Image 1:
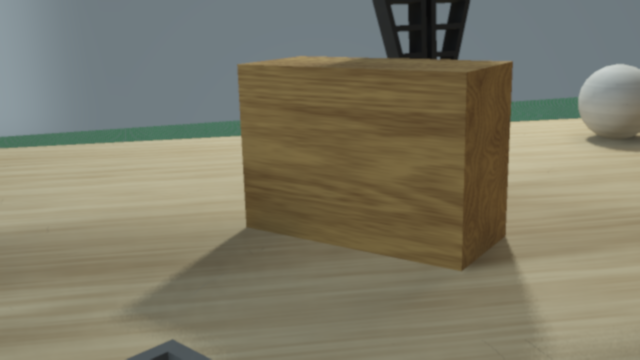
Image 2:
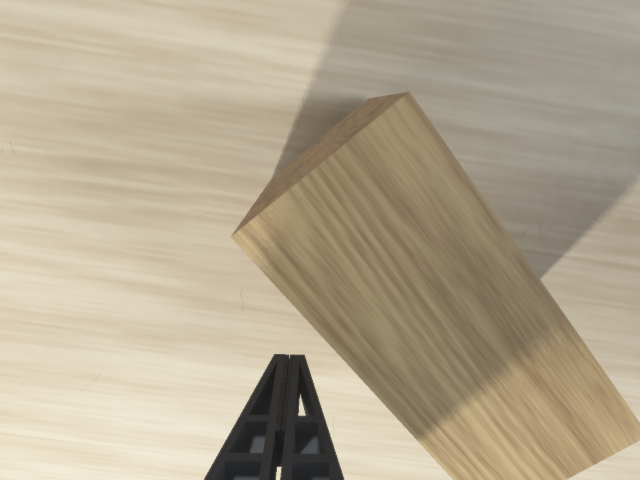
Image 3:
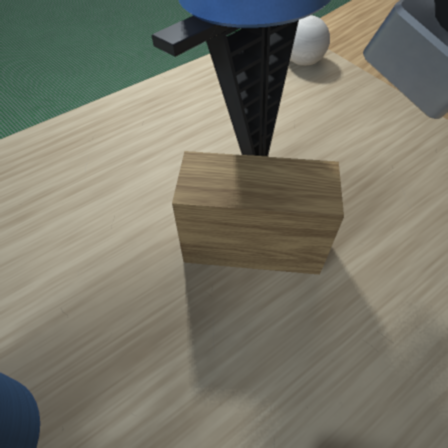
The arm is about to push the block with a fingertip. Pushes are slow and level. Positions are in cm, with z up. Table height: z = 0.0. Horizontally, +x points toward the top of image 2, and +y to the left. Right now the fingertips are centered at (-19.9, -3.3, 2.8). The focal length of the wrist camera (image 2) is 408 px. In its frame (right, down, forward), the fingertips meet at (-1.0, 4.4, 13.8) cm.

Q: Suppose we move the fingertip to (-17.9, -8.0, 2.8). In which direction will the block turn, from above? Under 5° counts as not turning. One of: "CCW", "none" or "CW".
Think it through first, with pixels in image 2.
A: The push goes from (289, 370) to (435, 319).
In image 2, it goes mostly right.
The center of mass is at (420, 280). Projected to the push's height, it's at (416, 272).
The push's line passes below the center of mass.
Pushing right, below the center of mass, turns it counterclockwise.
Answer: CCW

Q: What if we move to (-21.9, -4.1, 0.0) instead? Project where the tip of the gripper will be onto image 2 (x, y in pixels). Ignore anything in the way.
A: (316, 370)

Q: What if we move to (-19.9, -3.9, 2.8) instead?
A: (308, 370)

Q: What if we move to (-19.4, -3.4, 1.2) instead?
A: (295, 330)

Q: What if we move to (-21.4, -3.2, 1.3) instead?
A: (291, 380)
